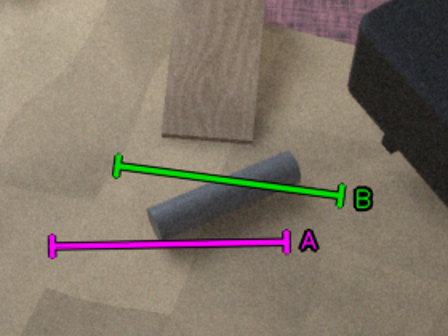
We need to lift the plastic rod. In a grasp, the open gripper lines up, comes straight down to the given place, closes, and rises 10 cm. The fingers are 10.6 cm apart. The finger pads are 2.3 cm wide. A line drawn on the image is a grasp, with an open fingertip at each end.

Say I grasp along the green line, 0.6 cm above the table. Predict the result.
It's held firmly, and lifts cleanly.
